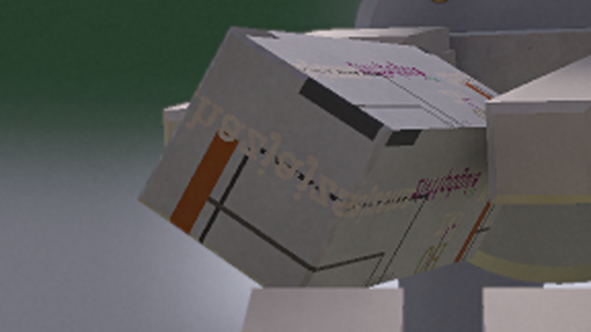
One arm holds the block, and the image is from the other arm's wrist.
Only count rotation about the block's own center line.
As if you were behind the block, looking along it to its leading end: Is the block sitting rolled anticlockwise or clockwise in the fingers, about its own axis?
Anticlockwise
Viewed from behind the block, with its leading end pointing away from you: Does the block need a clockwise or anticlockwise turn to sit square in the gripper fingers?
Clockwise
